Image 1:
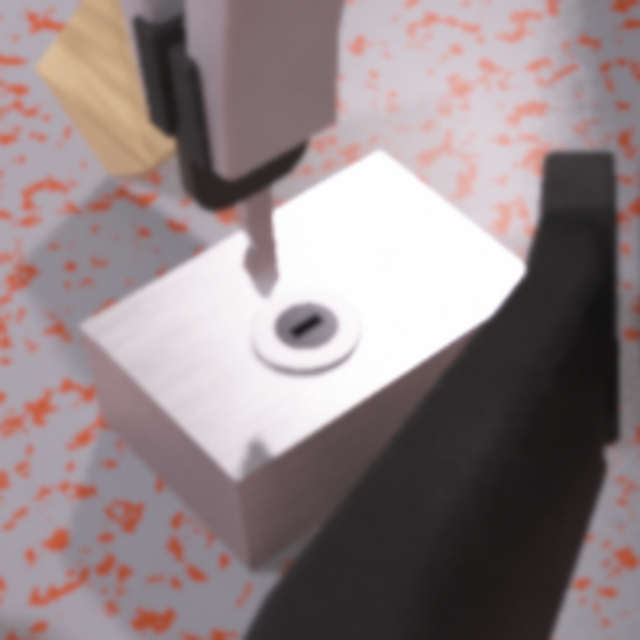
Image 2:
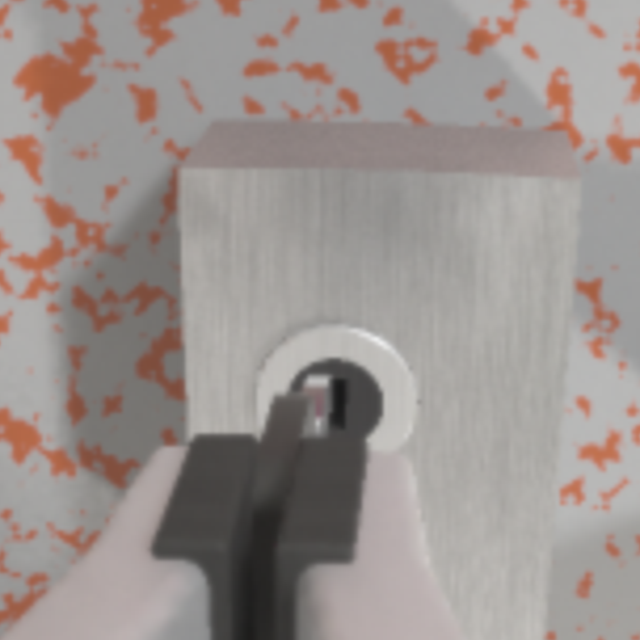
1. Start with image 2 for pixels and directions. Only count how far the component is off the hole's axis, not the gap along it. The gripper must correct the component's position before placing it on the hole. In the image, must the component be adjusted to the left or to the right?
To the right
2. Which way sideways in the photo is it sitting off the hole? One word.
left
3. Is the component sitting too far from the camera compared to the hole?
No
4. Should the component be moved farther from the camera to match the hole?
Yes
